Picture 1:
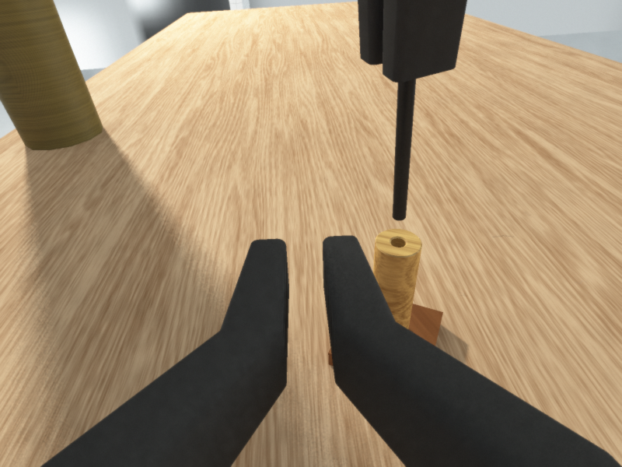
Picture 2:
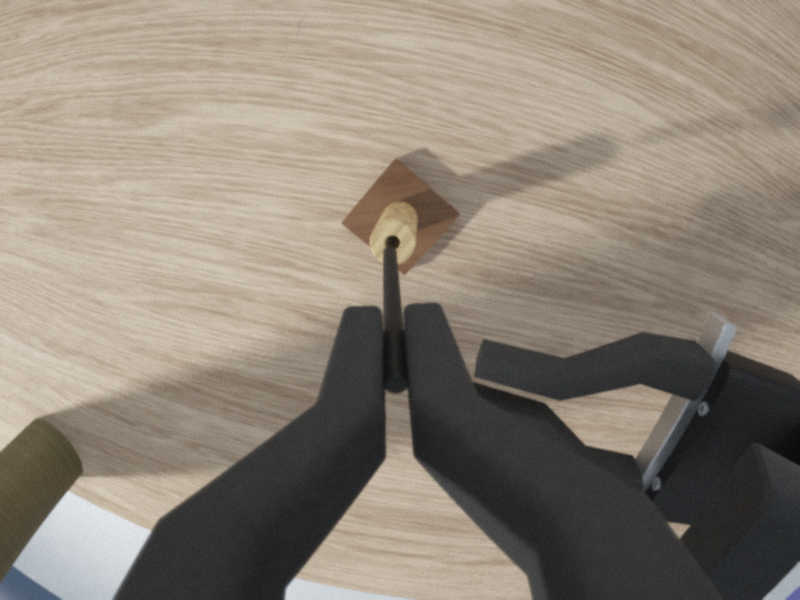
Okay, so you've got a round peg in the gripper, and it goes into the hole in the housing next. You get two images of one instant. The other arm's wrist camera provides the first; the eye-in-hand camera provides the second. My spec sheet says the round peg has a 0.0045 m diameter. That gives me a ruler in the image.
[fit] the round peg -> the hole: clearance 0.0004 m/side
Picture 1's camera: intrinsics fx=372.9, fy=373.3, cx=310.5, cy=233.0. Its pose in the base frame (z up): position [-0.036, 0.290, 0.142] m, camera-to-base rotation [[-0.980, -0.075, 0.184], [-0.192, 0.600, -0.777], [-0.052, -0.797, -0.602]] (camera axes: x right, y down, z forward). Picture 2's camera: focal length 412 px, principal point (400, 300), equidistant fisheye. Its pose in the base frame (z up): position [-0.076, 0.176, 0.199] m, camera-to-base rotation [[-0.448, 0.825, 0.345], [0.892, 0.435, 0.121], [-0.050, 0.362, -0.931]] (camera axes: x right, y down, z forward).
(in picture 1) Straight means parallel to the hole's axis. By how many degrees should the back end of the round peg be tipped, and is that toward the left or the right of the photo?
2°, toward the right.
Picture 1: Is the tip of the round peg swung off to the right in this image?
Yes.
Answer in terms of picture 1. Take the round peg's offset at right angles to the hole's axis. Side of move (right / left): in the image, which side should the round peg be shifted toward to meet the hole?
Right
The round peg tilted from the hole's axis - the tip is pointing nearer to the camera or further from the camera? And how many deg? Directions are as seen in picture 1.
7° further
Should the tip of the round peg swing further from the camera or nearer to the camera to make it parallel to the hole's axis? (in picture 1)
Nearer
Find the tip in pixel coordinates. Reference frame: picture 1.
(399, 216)
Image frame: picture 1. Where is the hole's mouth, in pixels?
(398, 241)
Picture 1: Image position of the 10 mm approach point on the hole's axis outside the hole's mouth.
(401, 218)
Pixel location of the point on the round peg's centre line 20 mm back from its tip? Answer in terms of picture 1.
(401, 166)
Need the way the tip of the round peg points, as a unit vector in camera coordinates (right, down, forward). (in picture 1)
[0.12, 0.72, 0.68]
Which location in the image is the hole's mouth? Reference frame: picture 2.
(392, 242)
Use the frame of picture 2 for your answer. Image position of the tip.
(389, 252)
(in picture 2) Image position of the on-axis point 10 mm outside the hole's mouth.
(390, 249)
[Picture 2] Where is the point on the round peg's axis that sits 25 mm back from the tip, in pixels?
(391, 284)
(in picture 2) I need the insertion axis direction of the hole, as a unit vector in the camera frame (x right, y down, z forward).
[0.05, -0.36, 0.93]
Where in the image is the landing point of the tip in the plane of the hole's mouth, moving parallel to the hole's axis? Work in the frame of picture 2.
(392, 244)
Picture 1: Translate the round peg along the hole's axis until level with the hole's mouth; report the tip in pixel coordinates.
(396, 241)
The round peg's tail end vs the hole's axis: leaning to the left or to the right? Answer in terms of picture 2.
Right
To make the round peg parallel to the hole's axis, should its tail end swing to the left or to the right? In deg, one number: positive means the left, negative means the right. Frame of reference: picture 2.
5
